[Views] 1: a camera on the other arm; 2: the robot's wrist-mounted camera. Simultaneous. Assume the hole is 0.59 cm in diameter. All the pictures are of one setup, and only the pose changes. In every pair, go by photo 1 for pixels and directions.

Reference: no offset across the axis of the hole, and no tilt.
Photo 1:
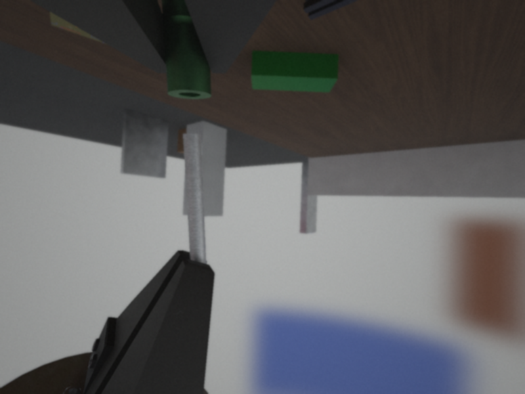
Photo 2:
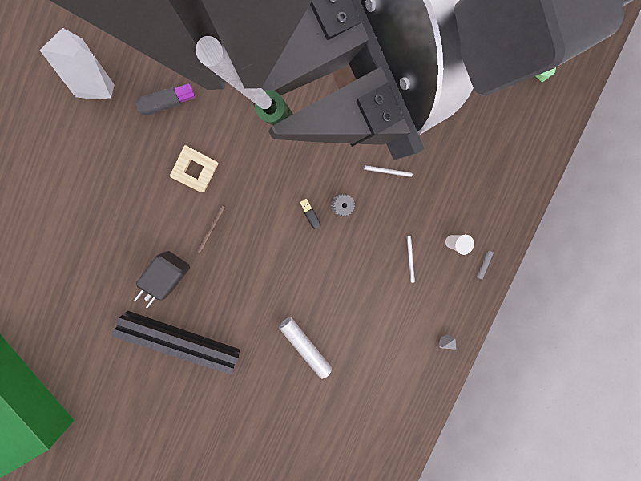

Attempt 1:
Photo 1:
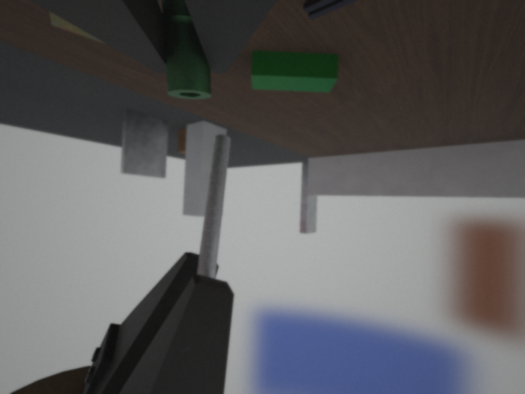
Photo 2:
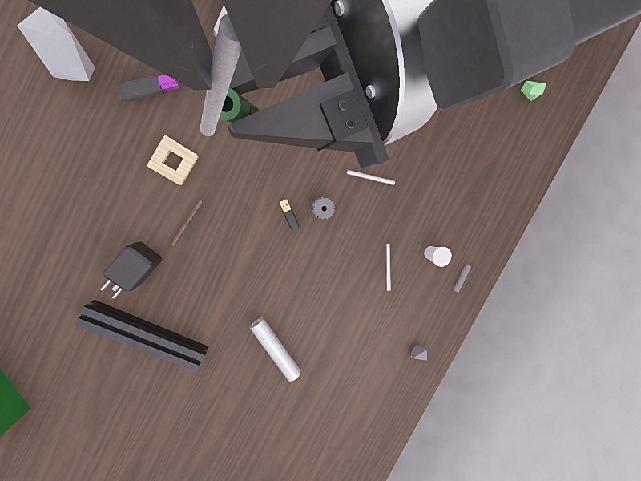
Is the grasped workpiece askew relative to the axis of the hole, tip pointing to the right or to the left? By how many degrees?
right, 9°

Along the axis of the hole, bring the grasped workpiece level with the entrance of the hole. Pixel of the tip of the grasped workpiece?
(221, 100)
